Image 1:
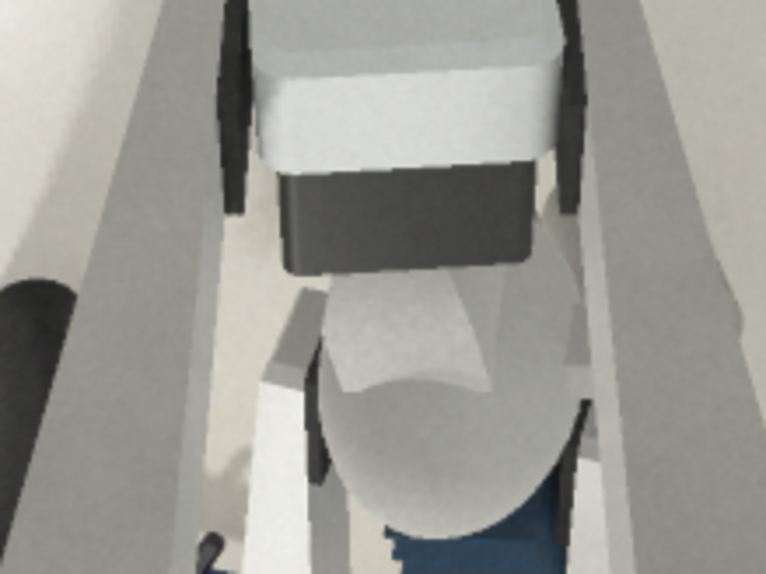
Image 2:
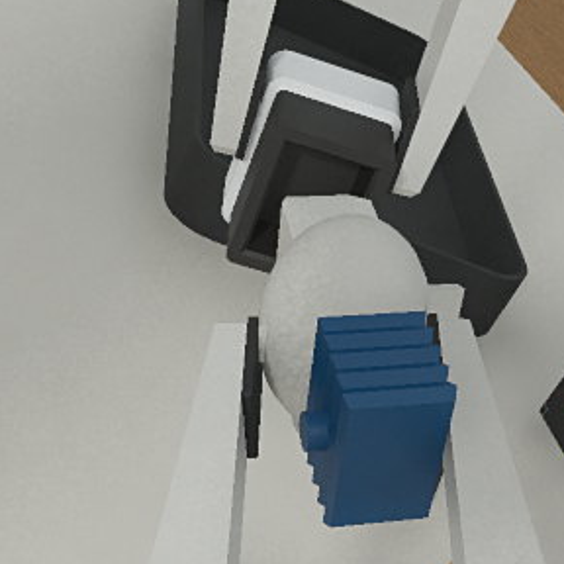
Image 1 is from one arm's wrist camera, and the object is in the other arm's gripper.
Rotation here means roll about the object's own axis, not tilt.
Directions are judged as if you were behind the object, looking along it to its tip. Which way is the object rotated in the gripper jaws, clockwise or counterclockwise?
Clockwise
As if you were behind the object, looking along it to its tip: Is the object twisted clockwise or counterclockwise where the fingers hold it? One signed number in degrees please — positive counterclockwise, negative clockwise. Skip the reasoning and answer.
-7
